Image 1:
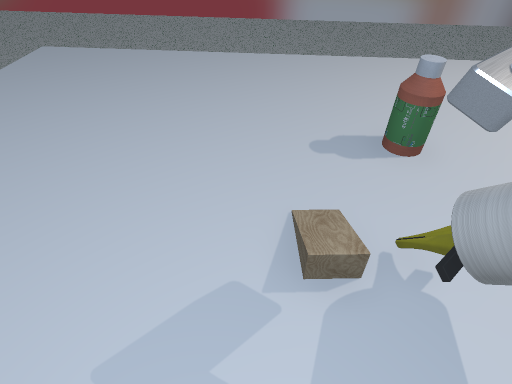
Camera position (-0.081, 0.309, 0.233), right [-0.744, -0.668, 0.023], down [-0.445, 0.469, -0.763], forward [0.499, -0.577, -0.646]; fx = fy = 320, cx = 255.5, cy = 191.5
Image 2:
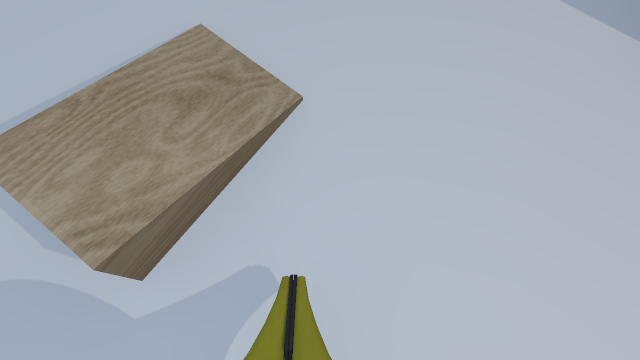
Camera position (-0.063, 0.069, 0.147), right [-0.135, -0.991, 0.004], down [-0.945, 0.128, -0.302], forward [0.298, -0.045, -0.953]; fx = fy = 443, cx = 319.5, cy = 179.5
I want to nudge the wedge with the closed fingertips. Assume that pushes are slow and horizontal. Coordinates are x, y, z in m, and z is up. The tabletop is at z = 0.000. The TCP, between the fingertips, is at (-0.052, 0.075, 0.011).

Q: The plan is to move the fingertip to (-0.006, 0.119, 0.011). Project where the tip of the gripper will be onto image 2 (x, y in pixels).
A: (144, 159)

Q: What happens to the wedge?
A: It slides along with almost no turn.

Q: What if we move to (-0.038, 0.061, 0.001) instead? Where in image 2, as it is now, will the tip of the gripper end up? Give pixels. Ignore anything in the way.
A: (332, 238)

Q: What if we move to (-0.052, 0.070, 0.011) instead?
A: (311, 282)
